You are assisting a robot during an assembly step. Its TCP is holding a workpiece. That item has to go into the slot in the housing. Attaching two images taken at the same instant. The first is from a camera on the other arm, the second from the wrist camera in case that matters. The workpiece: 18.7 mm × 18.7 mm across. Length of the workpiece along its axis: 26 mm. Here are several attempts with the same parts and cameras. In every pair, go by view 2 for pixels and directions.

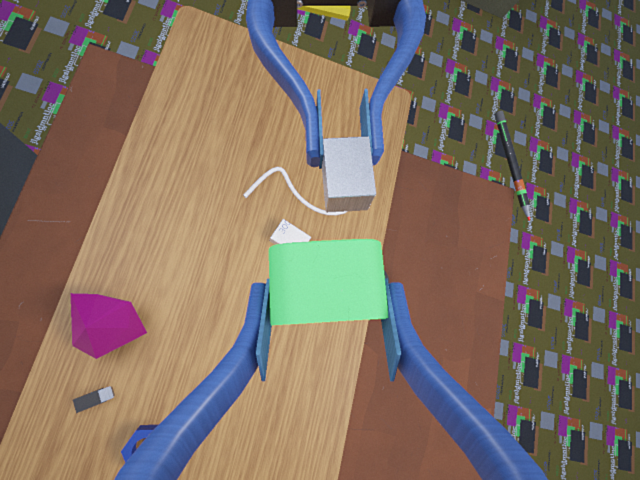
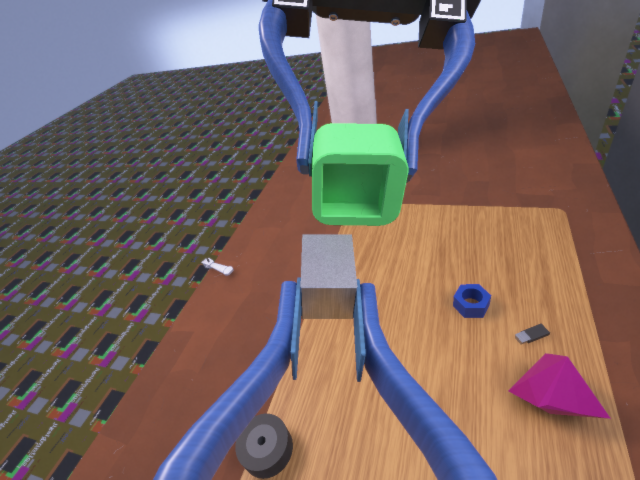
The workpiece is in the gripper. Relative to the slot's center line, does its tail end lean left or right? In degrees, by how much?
1° right
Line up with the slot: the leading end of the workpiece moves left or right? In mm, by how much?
12.1 mm right
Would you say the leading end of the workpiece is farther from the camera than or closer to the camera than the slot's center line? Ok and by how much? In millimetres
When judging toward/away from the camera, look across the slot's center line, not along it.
12.3 mm farther
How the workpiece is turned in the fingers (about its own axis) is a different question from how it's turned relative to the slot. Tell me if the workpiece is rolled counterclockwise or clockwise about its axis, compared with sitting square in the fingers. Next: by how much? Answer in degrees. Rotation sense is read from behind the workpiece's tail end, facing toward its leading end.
0°
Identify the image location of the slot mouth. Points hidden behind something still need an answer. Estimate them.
(353, 192)
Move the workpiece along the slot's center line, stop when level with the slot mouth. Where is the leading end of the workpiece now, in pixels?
(326, 216)
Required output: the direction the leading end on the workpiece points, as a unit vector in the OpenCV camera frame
[-0.01, -0.70, 0.72]

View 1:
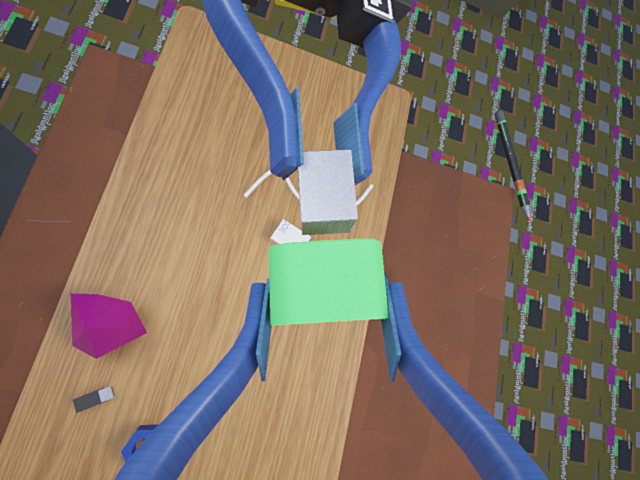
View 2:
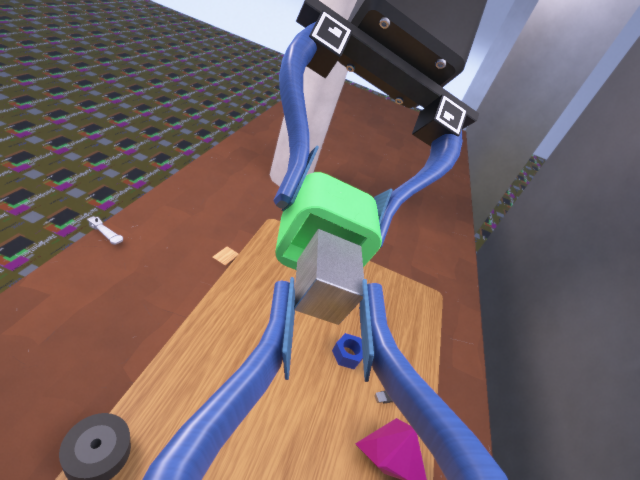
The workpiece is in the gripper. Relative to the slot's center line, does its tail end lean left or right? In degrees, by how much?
0°
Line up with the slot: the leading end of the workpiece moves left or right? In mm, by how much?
2.1 mm left
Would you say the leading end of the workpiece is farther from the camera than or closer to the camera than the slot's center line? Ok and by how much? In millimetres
3.7 mm closer
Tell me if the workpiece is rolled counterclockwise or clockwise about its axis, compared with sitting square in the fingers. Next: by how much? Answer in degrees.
26° clockwise
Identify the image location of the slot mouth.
(323, 247)
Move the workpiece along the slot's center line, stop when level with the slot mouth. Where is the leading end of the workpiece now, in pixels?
(328, 240)
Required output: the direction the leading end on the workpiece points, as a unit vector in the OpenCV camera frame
[0.02, -0.66, 0.75]
